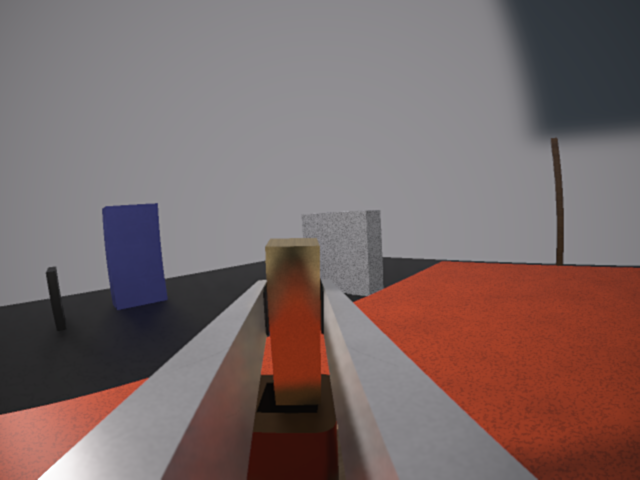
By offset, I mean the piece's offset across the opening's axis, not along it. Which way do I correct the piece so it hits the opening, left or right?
left
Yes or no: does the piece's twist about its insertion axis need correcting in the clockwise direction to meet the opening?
Yes
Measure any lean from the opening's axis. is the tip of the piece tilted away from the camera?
yes
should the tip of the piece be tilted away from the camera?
no
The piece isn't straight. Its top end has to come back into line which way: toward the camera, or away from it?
away
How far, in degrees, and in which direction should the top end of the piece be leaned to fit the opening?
2° to the left
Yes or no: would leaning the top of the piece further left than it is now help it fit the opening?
yes
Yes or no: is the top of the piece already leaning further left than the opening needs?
no
